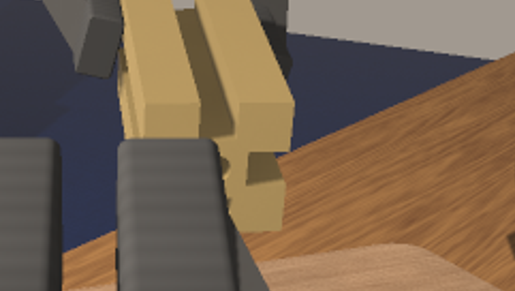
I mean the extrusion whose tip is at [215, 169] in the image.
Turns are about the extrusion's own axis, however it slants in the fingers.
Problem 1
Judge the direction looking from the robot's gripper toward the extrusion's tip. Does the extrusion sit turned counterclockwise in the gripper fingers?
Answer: No
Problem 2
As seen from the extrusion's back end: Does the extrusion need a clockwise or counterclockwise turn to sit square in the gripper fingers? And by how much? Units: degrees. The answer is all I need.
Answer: Counterclockwise, 13 degrees
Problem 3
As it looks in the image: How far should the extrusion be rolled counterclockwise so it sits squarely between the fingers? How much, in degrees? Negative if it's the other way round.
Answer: -13
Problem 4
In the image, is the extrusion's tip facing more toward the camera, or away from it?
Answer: Toward
